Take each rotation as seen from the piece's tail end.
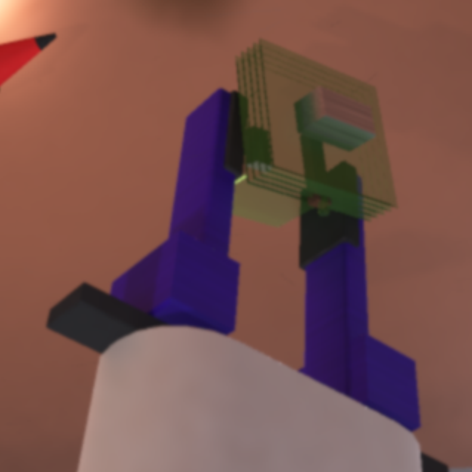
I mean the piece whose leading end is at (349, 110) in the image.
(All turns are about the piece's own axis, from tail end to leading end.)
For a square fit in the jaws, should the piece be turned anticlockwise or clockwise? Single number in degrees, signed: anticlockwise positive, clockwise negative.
+15
